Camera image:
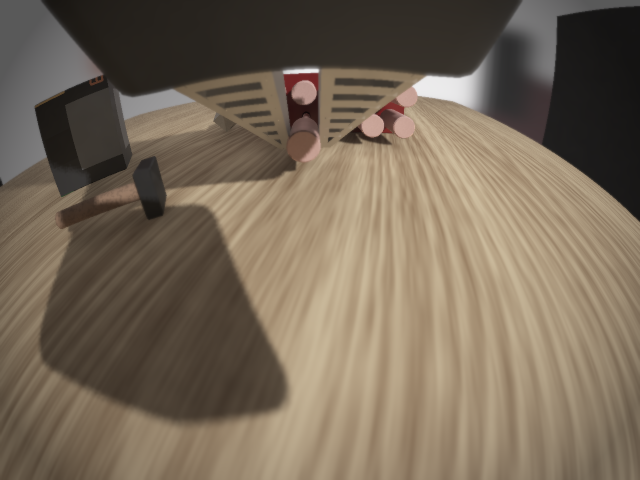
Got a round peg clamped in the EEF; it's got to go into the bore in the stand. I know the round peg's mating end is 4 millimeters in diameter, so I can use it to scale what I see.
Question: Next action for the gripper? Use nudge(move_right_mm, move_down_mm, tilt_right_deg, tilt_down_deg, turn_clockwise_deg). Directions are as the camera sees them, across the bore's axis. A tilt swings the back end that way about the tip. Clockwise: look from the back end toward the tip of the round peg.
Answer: nudge(-0.1, 0.5, 0, 0, 0)

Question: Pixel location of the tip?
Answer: [306, 116]

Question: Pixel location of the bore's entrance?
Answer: [306, 115]

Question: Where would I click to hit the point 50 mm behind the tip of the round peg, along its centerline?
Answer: [304, 135]

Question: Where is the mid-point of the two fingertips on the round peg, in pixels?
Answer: [305, 142]

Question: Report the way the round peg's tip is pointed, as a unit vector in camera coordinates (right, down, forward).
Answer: [-0.03, -0.59, 0.81]

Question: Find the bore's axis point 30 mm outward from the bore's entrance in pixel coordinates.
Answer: [305, 124]

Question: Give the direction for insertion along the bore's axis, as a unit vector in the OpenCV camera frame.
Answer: [-0.03, -0.59, 0.81]

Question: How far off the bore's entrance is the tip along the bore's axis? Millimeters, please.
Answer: Hard to tell when looking along the axis: roughly 0 to 13 mm. A look from the side would settle it.

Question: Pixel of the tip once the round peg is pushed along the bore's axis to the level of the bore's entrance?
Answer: [306, 114]

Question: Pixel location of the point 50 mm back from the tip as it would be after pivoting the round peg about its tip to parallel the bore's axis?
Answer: [304, 135]

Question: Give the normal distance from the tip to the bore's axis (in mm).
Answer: 0.5 mm
